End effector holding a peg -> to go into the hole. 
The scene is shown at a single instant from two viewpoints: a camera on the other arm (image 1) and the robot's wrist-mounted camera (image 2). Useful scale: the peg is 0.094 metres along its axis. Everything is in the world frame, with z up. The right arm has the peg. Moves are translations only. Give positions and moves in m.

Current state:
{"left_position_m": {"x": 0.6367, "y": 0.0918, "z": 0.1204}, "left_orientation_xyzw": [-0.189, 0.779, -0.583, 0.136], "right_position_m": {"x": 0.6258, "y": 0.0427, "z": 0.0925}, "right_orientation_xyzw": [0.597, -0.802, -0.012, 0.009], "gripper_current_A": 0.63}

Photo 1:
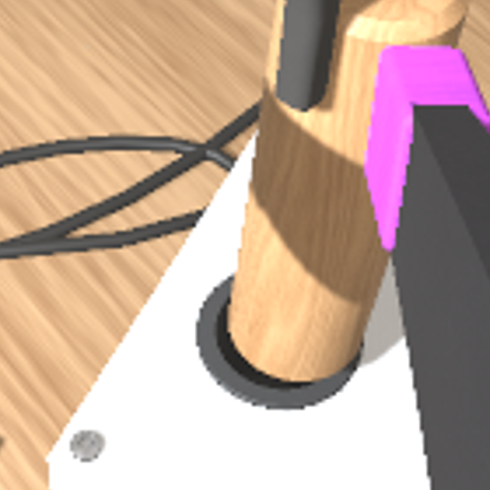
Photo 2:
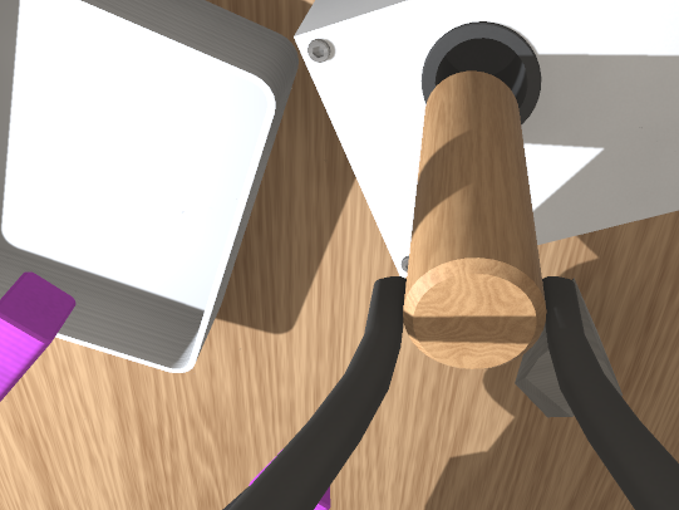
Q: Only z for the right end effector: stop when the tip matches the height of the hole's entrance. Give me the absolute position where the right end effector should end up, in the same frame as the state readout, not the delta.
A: {"x": 0.6258, "y": 0.0427, "z": 0.0819}
